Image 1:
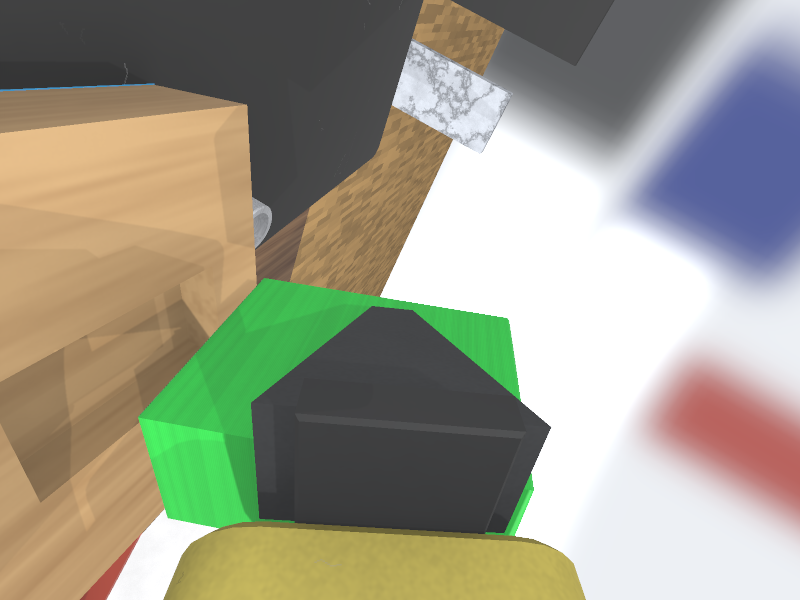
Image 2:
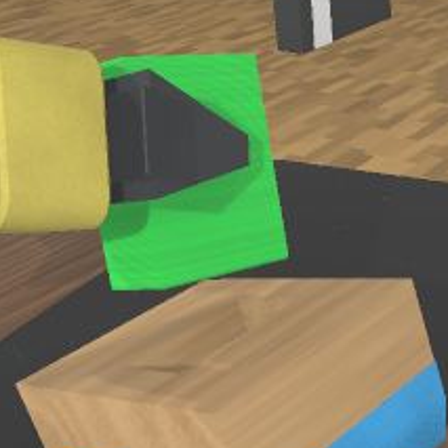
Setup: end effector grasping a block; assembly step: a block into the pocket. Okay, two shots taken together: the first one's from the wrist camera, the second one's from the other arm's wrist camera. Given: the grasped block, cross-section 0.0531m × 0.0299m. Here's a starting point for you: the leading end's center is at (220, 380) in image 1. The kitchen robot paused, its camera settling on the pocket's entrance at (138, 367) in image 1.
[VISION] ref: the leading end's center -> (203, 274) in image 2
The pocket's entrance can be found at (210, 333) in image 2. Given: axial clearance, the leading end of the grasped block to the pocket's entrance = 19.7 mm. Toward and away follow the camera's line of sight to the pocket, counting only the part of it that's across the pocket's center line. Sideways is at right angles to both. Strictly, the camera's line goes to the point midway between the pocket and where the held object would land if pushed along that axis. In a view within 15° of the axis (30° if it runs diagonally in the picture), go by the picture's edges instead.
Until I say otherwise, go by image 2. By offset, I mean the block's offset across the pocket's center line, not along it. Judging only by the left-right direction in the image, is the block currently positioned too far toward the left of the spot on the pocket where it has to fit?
No

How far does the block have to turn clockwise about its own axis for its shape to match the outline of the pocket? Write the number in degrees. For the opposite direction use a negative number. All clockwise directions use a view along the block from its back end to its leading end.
0

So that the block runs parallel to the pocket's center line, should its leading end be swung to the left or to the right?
Right

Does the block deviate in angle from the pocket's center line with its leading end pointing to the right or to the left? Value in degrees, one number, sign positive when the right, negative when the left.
-9

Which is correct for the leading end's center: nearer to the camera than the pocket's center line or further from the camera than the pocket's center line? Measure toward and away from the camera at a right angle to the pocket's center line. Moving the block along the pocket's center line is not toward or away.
Further

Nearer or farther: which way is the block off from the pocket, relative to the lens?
Farther

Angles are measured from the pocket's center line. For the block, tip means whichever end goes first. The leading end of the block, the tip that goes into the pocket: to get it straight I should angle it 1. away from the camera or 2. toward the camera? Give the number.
1

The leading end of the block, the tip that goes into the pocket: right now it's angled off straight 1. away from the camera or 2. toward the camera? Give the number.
2
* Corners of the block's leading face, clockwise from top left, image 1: (261, 280), (267, 359), (166, 513), (137, 416)
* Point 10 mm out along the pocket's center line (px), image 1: (171, 381)
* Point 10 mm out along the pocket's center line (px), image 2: (200, 306)
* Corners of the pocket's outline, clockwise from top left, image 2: (120, 367), (236, 299), (296, 300), (178, 373)
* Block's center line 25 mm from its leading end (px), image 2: (189, 200)
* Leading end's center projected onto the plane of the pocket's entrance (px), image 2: (221, 326)
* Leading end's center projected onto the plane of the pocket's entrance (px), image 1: (156, 355)
